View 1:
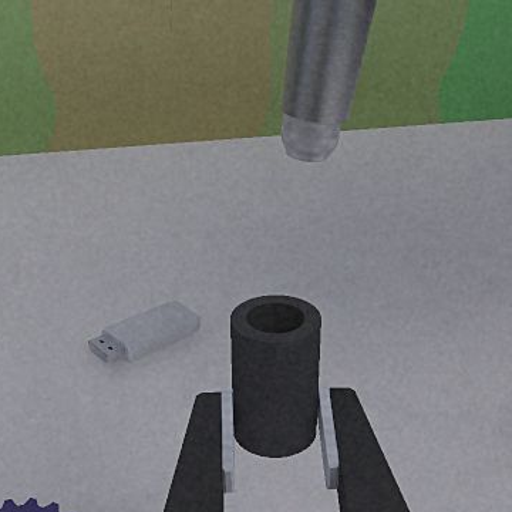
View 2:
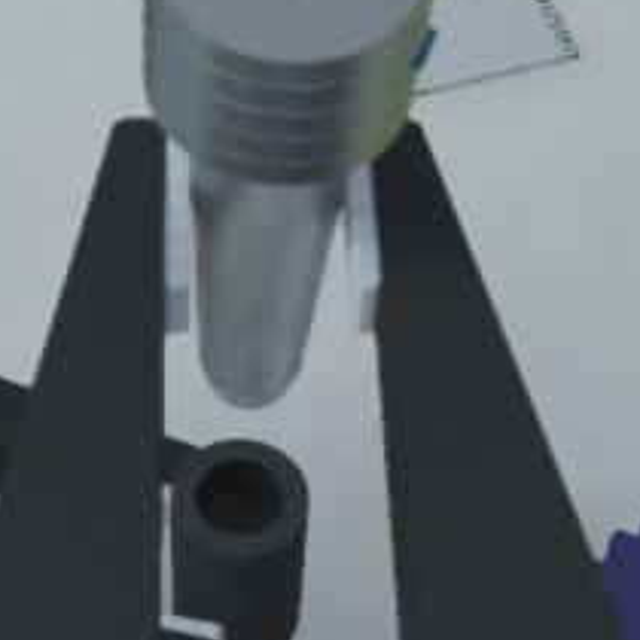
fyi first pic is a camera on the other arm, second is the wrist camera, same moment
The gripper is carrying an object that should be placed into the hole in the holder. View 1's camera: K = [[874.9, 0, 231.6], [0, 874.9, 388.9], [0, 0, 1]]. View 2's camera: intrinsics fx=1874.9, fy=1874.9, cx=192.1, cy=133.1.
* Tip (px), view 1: (306, 155)
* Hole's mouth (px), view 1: (275, 317)
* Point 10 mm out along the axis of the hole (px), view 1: (276, 262)
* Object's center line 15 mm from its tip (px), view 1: (325, 48)
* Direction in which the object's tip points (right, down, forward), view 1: [-0.13, 0.84, 0.53]
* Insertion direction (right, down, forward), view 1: [0.02, 0.81, 0.59]
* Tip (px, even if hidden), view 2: (247, 381)
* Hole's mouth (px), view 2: (240, 496)
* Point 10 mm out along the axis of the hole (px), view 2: (242, 442)
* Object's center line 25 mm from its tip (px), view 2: (261, 245)
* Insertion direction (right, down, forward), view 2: [0.00, 0.69, 0.72]
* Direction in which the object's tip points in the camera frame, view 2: [-0.02, 0.56, 0.83]
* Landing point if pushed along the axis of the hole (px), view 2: (241, 533)
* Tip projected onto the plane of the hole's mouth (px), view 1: (301, 312)
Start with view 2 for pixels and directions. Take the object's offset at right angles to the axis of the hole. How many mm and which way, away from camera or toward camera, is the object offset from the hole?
5 mm toward the camera.
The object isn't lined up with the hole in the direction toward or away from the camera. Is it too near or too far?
Too near
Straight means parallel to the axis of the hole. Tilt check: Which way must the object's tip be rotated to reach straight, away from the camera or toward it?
The tip must be rotated 9.5° toward the camera.
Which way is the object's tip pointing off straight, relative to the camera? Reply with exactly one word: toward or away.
away
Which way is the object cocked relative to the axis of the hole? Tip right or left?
Left
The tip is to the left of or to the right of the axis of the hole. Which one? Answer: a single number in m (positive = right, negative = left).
0.000
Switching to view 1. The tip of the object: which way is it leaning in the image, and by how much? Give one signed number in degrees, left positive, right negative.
8.6°
